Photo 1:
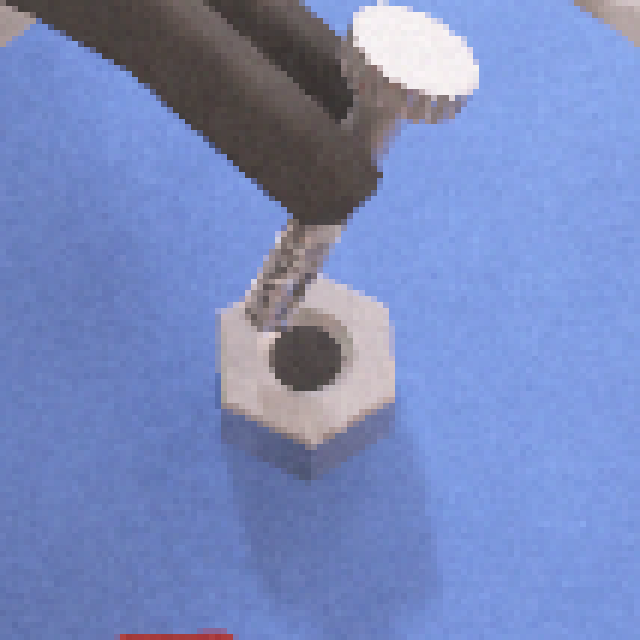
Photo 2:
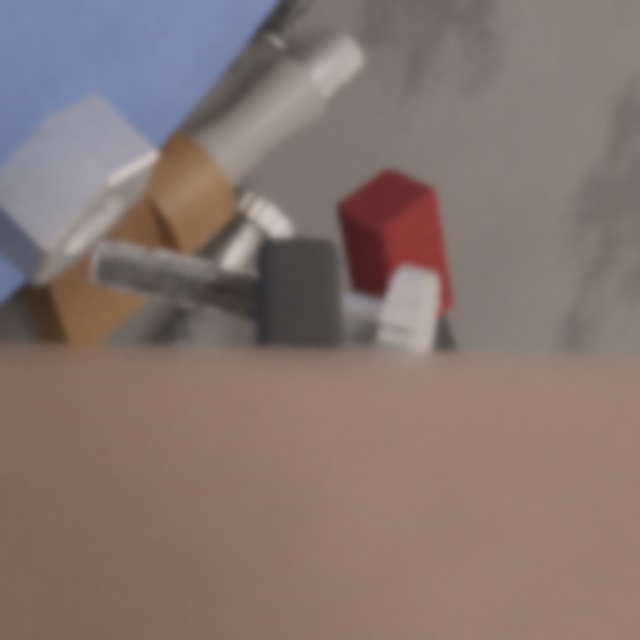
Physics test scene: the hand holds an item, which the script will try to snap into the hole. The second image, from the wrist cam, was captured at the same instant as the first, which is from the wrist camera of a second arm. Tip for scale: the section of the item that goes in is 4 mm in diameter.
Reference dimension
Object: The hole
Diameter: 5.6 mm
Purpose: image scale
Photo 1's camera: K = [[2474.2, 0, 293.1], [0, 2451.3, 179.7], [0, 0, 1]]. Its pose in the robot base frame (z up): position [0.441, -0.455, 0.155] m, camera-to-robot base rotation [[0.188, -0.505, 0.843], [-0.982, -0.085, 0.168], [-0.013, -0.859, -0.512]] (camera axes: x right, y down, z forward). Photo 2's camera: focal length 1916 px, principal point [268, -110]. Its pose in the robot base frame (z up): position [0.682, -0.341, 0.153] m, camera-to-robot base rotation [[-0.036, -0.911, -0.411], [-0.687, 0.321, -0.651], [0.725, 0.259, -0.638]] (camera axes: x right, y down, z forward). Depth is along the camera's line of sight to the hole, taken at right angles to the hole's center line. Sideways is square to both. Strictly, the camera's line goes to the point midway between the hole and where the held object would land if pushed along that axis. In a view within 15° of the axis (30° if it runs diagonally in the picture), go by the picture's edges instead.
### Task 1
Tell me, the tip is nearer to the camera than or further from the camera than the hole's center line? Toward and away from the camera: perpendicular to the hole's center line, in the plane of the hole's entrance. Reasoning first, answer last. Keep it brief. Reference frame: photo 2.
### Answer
Photo 2: tip at [100, 262], hole at [98, 221]
Photo 1: tip at [262, 316], hole at [306, 353]
Let g be the gap along the axis, d the offset away from photo 2's camera, and s the offset downward in photo 2
s ≈ 2.3 mm
In photo 2 it looks 2.4 mm out along the axis: 0.98 g + 0.2 d = 2.4
In photo 1 it looks 2.5 mm out along the axis: 0.4 g - 0.81 d - 0.44 s = 2.5
Solving: g = 3.0 mm, d = -2.8 mm
Answer: nearer
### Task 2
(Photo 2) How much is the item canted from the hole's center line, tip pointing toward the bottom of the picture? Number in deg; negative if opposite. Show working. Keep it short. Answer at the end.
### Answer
Tip at [100, 262]
20 mm back along its center line: [336, 315]
If it were straight, that would be at [278, 438]
The difference has a component of 127.9 px toward the top of the picture
At about 12.95 px/mm, that's 127.9 / 12.95 = 9.9 mm
Its tail end leans asin(9.9 / 20) = 30° that way, so its tip points toward the bottom of the picture
Answer: 30
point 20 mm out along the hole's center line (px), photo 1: [312, 237]
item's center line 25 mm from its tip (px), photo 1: [403, 71]
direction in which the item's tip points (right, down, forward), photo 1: [-0.39, 0.71, 0.58]
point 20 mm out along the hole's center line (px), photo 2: [272, 391]
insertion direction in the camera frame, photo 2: [-0.72, -0.64, 0.25]
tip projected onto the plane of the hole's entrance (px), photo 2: [74, 236]
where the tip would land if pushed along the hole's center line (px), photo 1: [262, 333]
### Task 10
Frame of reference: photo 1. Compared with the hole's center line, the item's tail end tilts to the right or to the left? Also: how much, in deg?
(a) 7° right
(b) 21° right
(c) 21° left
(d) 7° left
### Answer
b
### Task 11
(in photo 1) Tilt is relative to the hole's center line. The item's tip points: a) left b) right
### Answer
a
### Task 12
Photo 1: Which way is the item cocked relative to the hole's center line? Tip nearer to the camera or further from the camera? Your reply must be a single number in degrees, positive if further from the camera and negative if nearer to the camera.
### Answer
-24
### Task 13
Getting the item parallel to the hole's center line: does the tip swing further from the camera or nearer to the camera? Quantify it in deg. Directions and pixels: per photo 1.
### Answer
further, 24°
